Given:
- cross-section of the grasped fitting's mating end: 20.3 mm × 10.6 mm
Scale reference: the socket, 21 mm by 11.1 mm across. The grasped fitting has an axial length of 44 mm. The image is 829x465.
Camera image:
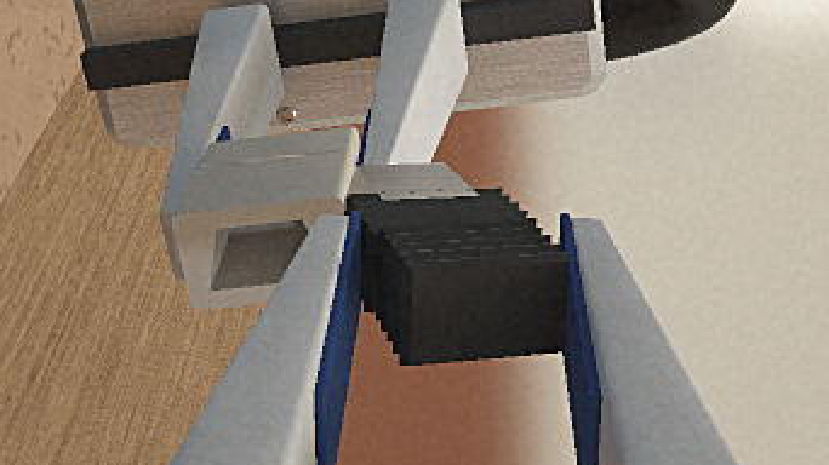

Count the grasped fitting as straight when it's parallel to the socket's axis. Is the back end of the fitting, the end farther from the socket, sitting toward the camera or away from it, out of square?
Toward the camera

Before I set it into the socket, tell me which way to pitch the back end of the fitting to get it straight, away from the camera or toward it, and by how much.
Away from the camera by 15°

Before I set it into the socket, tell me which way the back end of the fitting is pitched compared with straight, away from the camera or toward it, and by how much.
Toward the camera by 15°

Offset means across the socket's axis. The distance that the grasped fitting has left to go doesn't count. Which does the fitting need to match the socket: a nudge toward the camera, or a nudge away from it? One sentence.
It needs a nudge away from the camera.

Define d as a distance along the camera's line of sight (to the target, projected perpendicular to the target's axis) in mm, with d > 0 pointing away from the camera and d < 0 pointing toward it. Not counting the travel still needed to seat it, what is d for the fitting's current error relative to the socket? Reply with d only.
-19.9

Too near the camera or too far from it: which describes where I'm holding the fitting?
Too near the camera.

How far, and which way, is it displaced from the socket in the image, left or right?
18.1 mm right

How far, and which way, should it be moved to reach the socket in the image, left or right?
18.1 mm left

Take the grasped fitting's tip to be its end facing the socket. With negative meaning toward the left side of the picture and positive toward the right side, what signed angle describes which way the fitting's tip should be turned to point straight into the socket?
+14°

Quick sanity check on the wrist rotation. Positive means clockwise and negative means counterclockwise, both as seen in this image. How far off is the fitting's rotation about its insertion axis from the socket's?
12°

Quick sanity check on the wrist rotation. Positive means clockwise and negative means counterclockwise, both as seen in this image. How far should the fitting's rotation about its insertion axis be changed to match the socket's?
-12°

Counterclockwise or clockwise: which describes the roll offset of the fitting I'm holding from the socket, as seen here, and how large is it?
Clockwise, 12°.
